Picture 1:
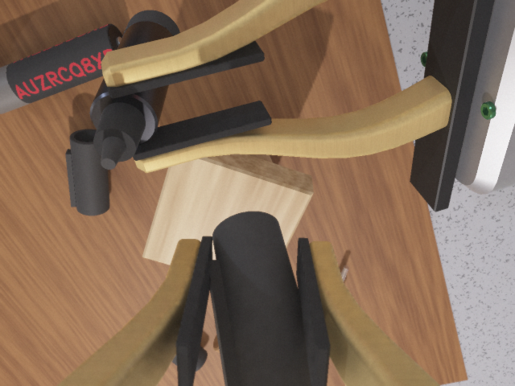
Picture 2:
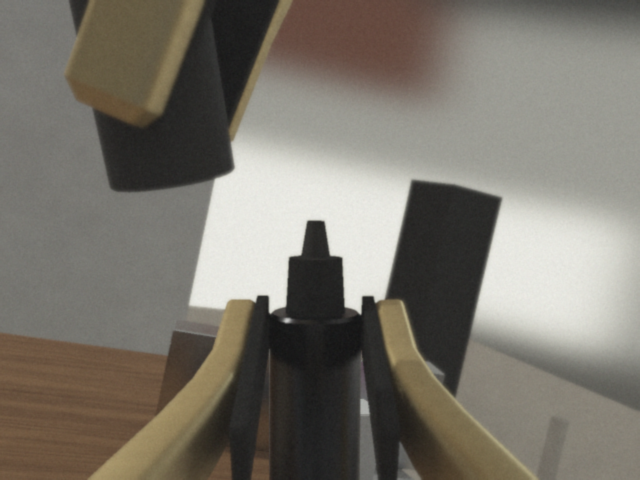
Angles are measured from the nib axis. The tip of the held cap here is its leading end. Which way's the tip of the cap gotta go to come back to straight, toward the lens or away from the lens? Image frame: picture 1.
Away
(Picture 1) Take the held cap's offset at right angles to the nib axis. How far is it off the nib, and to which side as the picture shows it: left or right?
34 mm to the right
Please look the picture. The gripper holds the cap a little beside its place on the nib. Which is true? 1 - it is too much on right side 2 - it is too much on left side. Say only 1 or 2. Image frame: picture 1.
1
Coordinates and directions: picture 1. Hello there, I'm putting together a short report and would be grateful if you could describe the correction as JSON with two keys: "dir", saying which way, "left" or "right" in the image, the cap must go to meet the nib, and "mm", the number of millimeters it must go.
{"dir": "left", "mm": 34}
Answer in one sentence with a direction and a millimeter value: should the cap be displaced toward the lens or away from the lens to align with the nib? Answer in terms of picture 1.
It should be displaced 8 mm toward the lens.
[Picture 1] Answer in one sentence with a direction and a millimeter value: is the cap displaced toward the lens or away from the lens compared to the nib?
It is displaced 8 mm away from the lens.
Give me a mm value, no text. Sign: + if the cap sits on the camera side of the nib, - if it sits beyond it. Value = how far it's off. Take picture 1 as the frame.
-8
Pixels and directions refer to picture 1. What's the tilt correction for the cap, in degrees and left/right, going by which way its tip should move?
13° right
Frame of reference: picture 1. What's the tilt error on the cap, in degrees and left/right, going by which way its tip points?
13° left
